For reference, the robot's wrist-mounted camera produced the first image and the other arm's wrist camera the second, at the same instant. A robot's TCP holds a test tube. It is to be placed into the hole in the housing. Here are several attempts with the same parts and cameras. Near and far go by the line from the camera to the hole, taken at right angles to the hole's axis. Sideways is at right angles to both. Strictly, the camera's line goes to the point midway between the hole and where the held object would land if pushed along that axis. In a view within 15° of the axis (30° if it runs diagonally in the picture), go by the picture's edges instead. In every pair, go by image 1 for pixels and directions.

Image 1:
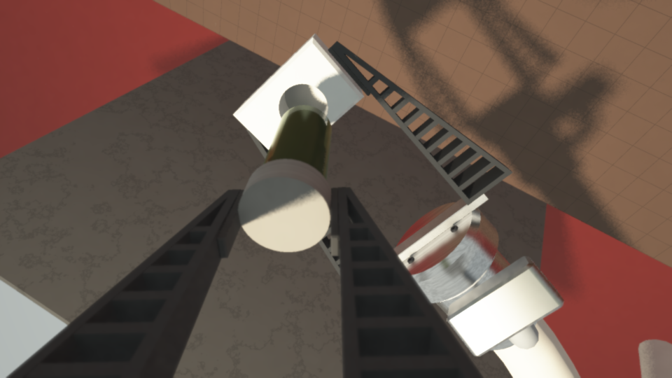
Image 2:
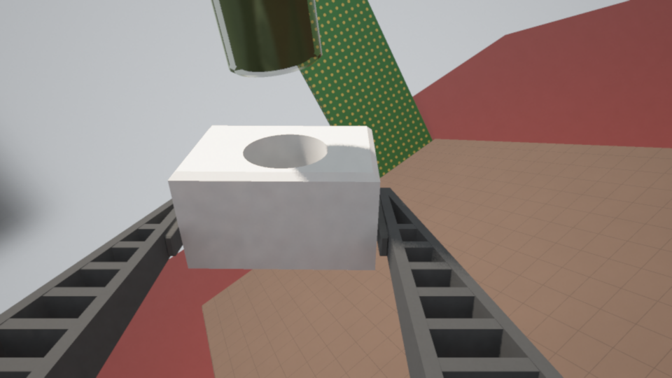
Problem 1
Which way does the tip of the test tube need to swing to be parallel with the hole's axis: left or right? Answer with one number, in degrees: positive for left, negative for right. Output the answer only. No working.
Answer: 2
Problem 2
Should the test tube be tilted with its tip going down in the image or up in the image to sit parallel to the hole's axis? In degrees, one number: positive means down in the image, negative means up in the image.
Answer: 7
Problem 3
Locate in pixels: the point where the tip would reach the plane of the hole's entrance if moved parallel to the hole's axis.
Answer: (308, 115)

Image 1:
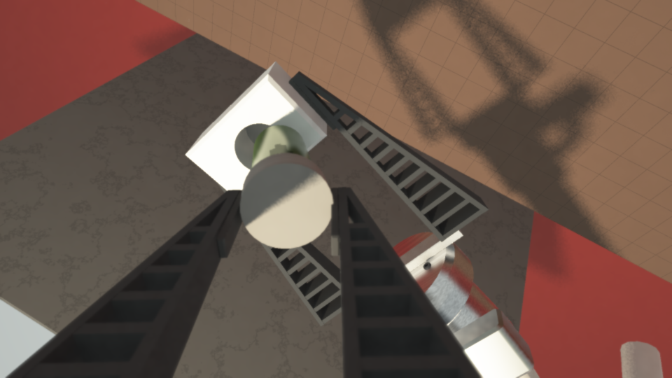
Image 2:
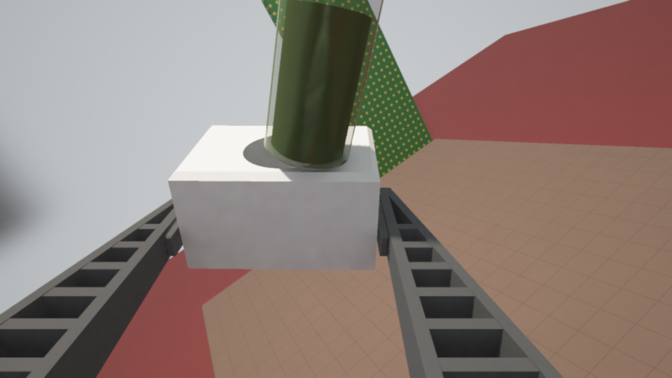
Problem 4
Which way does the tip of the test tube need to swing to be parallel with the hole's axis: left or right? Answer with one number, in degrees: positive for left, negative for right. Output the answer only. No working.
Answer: -5
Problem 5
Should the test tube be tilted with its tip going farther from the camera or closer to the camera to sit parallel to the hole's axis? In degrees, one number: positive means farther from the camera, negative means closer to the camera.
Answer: -9
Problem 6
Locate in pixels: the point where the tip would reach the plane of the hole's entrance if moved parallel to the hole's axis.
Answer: (280, 148)

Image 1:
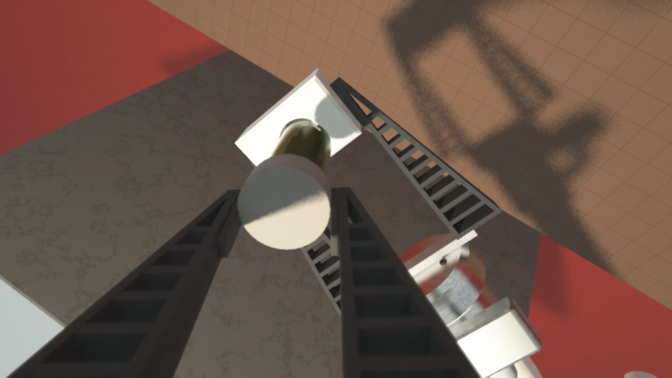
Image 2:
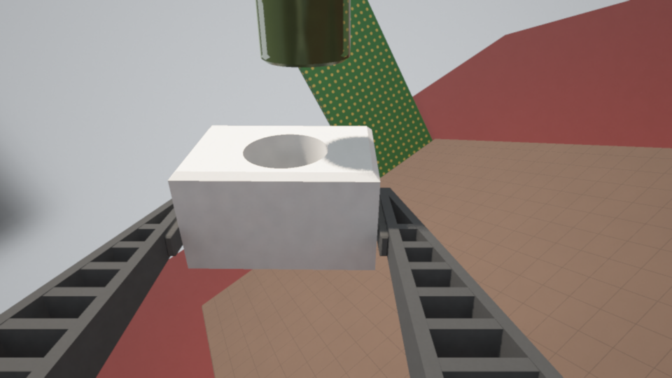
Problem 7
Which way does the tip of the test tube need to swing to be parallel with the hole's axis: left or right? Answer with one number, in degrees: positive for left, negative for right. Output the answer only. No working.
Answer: 1
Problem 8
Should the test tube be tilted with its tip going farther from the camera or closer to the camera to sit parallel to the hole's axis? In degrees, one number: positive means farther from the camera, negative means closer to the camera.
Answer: 0
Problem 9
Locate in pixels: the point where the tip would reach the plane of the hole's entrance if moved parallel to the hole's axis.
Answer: (310, 130)

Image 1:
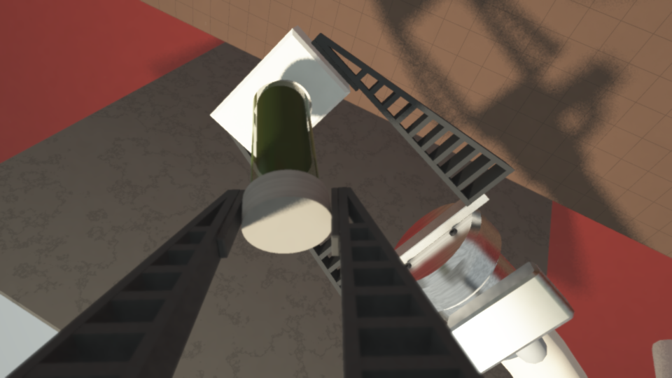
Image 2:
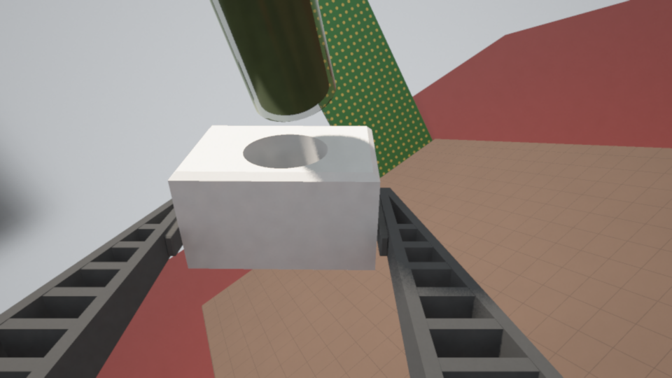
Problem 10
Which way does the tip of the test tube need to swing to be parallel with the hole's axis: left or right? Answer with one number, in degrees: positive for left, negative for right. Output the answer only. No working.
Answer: -7
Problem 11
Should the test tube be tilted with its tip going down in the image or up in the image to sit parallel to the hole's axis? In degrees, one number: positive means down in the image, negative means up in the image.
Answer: 22
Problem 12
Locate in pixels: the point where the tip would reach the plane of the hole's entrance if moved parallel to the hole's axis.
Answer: (284, 96)
